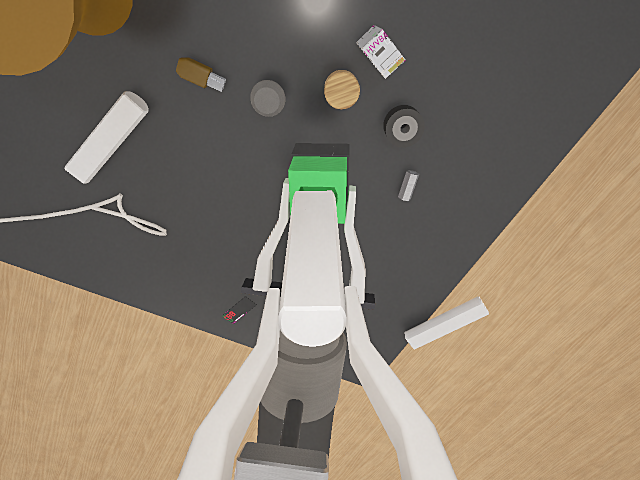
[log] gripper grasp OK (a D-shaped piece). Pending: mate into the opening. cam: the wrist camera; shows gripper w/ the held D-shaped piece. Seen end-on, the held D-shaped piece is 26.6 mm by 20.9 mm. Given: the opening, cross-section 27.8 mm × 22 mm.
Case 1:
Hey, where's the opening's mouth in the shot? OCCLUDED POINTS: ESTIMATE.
[317, 198]
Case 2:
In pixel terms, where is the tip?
[314, 201]
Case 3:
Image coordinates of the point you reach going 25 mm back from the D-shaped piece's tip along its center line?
[313, 220]
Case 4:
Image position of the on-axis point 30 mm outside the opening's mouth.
[314, 218]
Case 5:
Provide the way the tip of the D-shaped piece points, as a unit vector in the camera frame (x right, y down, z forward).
[0.00, -0.51, 0.86]
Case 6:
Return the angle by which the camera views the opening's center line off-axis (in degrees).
25.3
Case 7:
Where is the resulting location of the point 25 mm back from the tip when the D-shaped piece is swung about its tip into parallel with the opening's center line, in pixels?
[310, 220]
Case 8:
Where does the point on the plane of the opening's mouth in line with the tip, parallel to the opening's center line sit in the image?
[317, 184]
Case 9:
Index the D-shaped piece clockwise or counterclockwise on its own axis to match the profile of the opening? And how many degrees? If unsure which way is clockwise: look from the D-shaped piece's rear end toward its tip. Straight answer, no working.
0.0°
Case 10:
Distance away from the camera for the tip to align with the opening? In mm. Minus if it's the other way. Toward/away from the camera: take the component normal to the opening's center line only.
10
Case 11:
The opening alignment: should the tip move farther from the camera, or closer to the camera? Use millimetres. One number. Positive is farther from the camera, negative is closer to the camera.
10
